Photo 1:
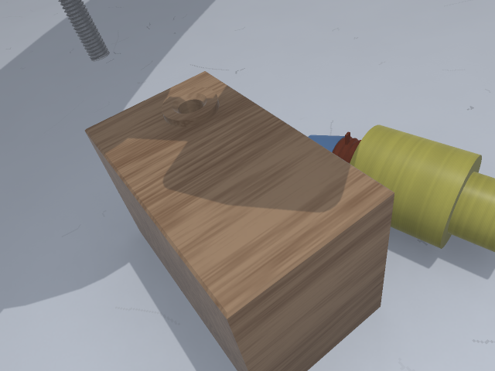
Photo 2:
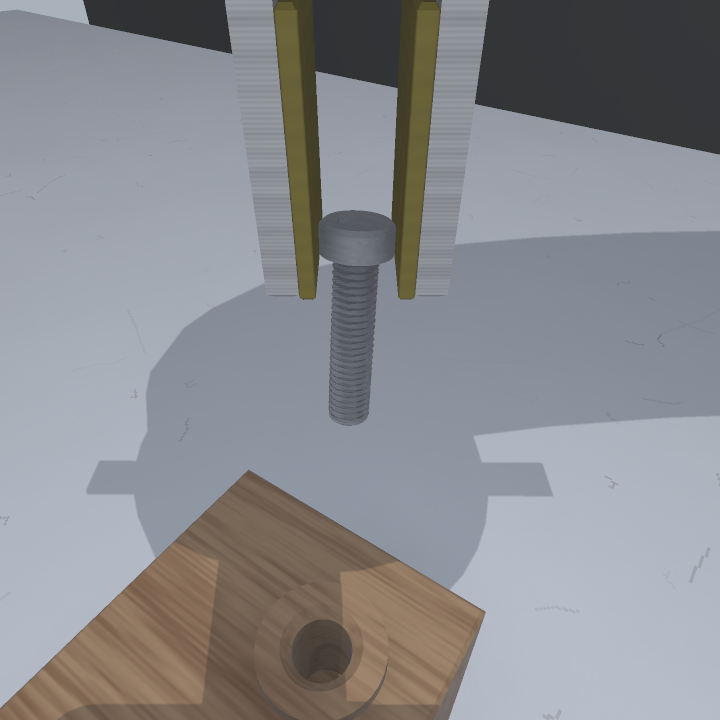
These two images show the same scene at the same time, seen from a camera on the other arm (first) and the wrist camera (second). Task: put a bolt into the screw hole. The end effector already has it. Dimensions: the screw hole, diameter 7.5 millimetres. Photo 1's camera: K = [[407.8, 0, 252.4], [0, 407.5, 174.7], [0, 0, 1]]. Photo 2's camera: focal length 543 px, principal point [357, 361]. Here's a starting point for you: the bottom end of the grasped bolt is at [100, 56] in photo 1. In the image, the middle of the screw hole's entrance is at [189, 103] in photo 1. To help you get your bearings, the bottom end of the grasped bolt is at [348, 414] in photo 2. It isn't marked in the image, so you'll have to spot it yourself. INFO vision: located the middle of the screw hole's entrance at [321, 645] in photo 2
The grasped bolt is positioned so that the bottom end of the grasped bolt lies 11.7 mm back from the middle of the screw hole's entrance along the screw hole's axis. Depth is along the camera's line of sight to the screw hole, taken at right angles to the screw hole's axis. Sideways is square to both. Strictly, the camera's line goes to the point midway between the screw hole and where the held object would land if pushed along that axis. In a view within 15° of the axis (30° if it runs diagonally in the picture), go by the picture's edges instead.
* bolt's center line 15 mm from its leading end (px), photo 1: [73, 5]
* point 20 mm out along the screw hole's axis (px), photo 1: [168, 36]
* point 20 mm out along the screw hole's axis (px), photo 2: [315, 557]
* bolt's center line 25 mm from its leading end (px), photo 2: [356, 251]
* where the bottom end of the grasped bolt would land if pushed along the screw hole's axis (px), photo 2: [348, 465]
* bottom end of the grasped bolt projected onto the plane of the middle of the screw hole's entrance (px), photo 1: [116, 91]
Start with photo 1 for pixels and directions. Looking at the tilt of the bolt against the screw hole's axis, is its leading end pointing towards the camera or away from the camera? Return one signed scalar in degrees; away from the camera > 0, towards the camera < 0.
-6.9
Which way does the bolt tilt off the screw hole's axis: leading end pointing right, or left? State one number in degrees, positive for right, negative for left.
4.7
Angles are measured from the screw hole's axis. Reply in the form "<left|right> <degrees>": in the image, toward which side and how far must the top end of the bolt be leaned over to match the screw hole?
right 4.7
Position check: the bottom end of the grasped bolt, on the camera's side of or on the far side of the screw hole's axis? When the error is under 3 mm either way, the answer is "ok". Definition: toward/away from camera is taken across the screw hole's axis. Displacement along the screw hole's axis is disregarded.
far side
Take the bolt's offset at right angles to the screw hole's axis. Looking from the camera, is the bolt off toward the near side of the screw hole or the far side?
Far side
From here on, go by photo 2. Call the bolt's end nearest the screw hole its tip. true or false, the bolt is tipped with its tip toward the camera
true
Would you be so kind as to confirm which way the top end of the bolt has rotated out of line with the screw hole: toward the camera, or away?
Away
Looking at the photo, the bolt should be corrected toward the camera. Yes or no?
Yes
